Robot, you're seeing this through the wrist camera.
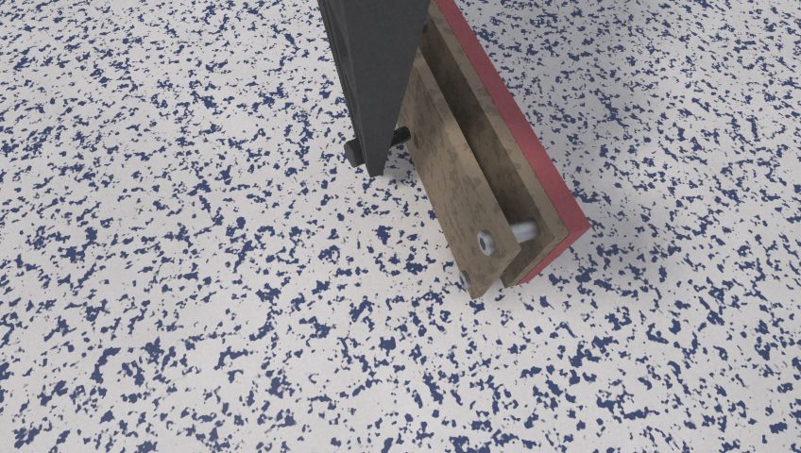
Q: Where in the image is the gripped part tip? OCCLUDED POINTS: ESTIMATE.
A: (407, 132)
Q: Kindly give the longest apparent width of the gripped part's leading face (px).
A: 15 px
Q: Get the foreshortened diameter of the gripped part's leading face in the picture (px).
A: 6 px
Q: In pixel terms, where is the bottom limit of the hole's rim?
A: (417, 148)
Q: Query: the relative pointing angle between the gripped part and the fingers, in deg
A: 84.5°
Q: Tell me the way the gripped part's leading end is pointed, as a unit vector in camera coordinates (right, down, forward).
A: [0.86, -0.41, 0.30]
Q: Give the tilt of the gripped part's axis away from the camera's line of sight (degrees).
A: 66.2°
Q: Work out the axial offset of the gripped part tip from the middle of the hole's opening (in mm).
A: 3.0 mm
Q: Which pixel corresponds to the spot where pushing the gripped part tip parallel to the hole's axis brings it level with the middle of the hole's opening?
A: (416, 130)
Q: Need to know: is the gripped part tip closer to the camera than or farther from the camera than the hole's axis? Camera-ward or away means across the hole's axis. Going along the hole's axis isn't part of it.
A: Closer
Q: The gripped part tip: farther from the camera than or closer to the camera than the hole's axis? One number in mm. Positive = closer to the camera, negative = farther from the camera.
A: 4.4
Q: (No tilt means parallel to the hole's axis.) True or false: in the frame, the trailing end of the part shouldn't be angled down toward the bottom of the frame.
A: True
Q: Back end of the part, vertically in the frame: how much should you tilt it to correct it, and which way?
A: 5.6°, up
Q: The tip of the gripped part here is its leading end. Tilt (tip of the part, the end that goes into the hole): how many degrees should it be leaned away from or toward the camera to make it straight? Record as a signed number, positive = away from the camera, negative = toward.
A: -11.0°
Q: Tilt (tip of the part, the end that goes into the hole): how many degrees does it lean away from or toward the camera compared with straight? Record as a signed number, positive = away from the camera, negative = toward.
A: 11.0°
